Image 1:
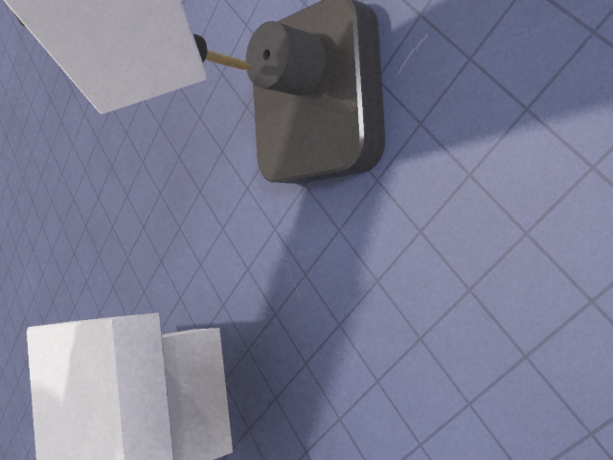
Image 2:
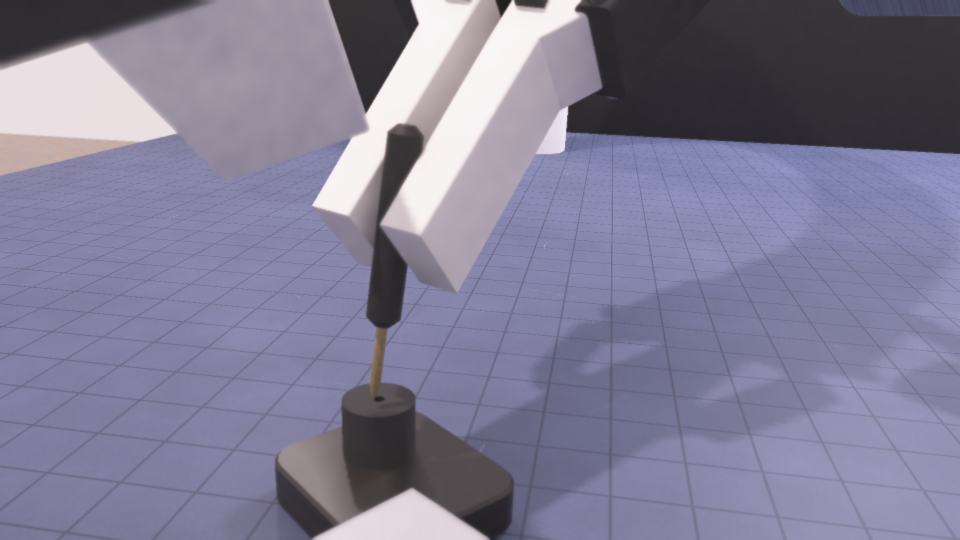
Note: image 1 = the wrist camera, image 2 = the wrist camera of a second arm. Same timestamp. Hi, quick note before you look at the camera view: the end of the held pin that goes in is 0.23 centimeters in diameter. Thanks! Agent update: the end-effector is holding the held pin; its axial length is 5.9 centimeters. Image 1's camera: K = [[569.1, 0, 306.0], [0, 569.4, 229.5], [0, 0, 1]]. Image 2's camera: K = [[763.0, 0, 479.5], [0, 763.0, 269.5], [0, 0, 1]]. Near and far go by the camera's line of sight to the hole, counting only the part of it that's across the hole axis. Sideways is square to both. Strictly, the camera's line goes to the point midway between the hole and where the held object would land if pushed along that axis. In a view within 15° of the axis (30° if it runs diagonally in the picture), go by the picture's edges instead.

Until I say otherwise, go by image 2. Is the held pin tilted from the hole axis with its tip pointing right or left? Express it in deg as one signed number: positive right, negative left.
-7
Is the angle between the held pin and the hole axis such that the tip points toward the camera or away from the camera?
toward
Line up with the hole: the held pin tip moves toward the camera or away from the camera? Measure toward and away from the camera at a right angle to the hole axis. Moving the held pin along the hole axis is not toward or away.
away
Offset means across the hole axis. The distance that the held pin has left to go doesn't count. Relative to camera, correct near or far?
Far
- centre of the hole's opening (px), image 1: [266, 54]
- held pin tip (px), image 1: [252, 67]
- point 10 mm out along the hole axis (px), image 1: [234, 46]
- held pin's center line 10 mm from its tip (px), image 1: [223, 59]
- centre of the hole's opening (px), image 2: [378, 399]
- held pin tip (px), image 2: [373, 399]
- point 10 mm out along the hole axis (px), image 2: [378, 357]
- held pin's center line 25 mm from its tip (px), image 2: [386, 289]
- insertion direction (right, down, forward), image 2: [-0.03, 0.95, 0.31]
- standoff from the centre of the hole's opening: 2.1 mm
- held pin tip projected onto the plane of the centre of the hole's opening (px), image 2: [373, 408]
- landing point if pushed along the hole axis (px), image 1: [258, 69]
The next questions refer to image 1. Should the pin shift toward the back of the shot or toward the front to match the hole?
Toward the front
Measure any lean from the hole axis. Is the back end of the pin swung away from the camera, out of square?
No
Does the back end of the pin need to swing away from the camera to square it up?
Yes
